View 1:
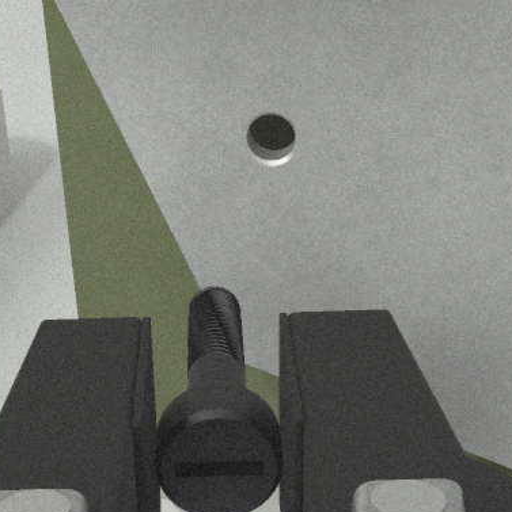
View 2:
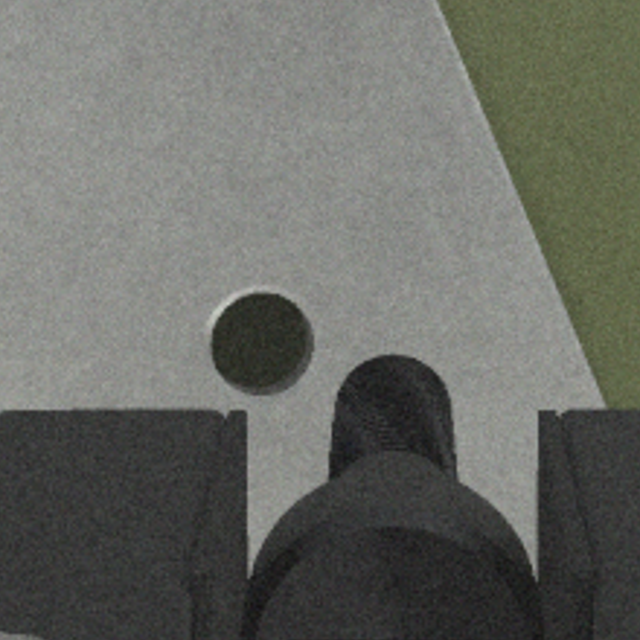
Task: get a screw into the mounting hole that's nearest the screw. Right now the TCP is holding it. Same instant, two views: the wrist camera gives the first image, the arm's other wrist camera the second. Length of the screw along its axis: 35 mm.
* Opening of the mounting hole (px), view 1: [270, 139]
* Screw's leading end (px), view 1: [214, 309]
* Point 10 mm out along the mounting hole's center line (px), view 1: [262, 168]
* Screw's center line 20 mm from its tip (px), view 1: [216, 391]
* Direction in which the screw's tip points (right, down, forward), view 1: [0.01, -0.47, 0.88]
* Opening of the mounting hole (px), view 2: [263, 345]
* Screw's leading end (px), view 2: [392, 409]
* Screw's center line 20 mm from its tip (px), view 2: [392, 534]
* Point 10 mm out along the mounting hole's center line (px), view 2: [280, 365]
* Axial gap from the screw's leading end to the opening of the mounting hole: 43.7 mm
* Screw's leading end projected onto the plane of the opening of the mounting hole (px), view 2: [288, 309]
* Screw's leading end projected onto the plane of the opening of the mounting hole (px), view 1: [258, 154]
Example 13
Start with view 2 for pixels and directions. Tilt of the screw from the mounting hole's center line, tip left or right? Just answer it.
Right
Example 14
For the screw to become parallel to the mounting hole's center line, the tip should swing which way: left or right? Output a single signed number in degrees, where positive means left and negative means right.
+9
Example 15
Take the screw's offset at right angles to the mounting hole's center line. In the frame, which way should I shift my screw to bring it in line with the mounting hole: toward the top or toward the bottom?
bottom
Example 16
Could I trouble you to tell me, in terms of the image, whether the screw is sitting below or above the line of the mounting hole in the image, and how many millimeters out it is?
Above, 2.3 mm
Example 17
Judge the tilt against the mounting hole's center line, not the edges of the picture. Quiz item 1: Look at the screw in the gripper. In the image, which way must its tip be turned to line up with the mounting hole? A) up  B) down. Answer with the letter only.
B
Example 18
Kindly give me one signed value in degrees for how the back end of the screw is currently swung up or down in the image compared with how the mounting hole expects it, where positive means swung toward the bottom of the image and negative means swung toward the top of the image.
+7°
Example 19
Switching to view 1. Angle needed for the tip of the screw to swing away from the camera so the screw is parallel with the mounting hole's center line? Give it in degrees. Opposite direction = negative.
-9
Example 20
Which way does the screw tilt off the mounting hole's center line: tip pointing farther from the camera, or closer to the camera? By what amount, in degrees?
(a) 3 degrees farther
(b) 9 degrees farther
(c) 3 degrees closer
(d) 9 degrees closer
b
